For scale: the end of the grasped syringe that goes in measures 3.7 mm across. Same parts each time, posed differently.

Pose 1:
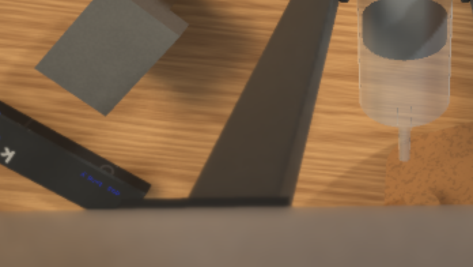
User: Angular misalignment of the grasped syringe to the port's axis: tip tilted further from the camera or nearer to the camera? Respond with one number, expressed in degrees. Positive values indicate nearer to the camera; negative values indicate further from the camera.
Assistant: -6

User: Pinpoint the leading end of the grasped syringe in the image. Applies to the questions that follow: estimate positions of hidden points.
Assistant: [404, 157]

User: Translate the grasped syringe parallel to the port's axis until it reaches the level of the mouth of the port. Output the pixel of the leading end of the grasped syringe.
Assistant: [417, 193]

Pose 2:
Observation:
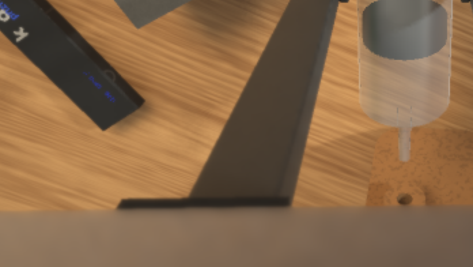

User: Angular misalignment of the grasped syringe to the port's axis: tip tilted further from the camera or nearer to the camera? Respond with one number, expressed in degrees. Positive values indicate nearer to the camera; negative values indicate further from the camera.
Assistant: 0

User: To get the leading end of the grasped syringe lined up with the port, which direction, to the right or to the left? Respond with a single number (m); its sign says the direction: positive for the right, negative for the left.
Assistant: 0.0001

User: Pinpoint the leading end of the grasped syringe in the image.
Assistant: [404, 157]

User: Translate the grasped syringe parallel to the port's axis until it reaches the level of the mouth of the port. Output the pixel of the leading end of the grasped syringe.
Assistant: [404, 203]

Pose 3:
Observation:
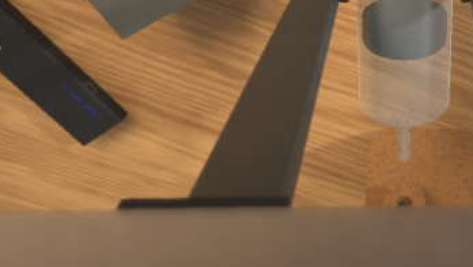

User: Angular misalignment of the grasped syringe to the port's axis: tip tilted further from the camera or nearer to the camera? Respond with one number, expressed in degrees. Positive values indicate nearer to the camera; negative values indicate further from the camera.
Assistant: 0

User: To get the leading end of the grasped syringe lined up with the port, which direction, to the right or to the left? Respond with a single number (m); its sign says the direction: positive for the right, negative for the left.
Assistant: 0.0002

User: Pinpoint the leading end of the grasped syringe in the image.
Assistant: [403, 157]

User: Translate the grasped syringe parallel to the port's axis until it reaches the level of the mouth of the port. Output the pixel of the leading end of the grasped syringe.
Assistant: [403, 202]

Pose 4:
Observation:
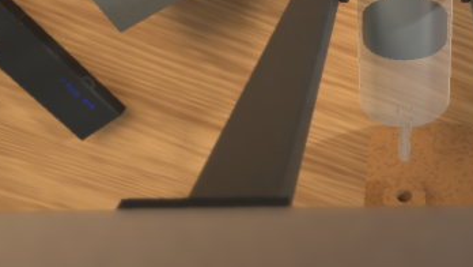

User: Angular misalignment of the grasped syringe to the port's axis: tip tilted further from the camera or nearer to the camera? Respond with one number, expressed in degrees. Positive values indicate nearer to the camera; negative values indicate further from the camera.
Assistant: 0

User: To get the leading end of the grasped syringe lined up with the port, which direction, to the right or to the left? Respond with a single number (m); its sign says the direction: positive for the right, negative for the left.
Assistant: 0.0000

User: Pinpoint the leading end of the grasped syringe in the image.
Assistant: [404, 157]

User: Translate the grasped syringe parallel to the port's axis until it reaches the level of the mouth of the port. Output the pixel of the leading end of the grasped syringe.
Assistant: [404, 195]
